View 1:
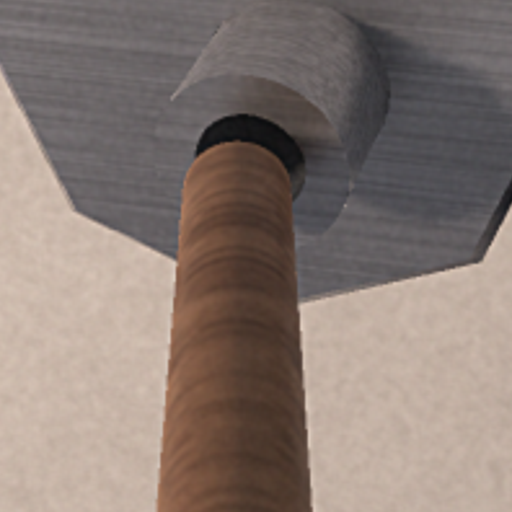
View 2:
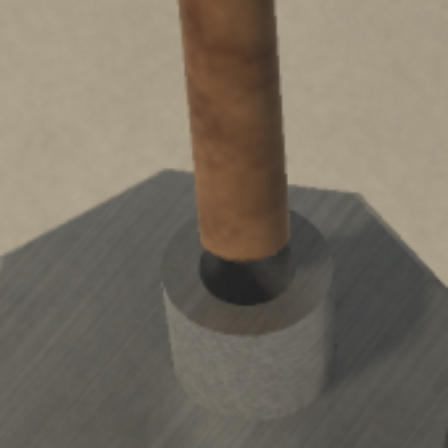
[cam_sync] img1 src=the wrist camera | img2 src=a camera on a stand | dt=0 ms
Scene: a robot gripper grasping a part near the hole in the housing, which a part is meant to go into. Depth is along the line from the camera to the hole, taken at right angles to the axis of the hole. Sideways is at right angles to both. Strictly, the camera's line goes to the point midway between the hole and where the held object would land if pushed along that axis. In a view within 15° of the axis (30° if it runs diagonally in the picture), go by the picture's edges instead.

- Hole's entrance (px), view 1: [250, 164]
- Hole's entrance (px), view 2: [247, 267]
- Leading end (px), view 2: [246, 243]
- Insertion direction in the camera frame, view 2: [-0.07, 0.50, 0.86]
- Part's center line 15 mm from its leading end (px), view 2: [234, 94]
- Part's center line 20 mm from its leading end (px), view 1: [236, 289]
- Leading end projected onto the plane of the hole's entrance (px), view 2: [248, 267]
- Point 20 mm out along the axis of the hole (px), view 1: [167, 309]
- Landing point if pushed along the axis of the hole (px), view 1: [250, 165]
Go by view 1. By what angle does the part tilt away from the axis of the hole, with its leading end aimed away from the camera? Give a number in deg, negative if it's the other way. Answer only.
+19
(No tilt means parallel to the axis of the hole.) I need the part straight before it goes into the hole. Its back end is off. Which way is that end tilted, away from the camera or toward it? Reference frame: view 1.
Toward the camera.
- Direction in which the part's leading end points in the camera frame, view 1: [-0.07, -0.24, 0.97]
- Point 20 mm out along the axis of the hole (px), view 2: [233, 121]
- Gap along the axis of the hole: 3.6 mm
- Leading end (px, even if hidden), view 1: [237, 189]
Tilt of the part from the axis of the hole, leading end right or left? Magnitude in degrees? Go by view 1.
9° left
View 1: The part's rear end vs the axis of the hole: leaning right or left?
Right
